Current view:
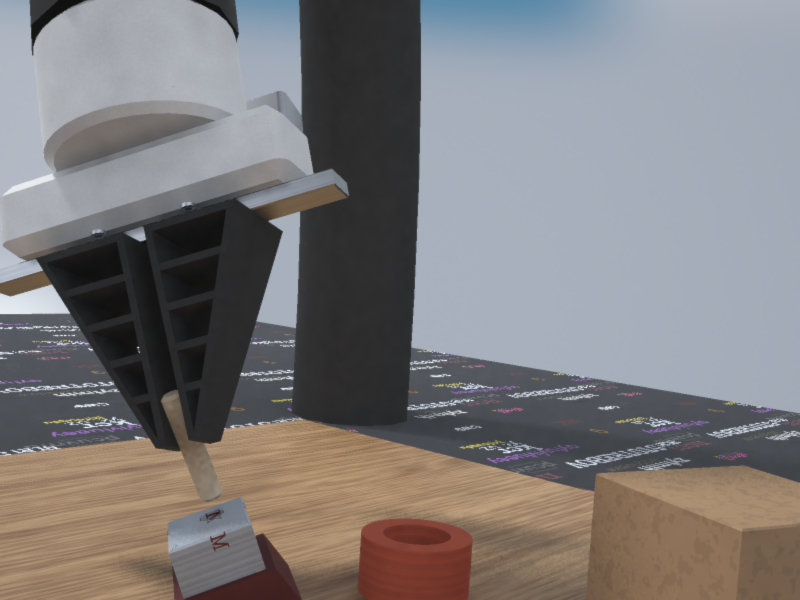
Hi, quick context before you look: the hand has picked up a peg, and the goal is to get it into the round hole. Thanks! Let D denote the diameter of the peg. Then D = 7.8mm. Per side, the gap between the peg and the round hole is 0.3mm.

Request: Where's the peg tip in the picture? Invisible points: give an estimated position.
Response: [212, 497]

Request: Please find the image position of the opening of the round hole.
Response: [211, 515]

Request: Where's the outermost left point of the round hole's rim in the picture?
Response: [199, 519]

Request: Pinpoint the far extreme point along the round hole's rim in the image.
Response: [210, 511]

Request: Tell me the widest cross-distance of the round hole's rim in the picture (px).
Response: 27

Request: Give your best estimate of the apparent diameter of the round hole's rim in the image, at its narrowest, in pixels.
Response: 7

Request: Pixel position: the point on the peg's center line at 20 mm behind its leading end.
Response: [191, 443]

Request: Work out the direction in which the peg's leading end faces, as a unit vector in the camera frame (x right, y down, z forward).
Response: [0.31, 0.92, 0.24]

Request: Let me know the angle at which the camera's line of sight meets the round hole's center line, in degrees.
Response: 74

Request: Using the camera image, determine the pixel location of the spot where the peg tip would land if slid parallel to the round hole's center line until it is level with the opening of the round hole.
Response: [215, 506]

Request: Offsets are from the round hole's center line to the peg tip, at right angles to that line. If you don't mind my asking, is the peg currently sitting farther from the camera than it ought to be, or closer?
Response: farther

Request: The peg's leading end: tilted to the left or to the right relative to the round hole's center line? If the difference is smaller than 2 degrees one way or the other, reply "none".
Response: right

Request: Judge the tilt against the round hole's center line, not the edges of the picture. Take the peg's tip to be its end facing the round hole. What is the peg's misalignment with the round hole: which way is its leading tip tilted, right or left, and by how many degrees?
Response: Right, 3 degrees

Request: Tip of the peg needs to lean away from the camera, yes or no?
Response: No
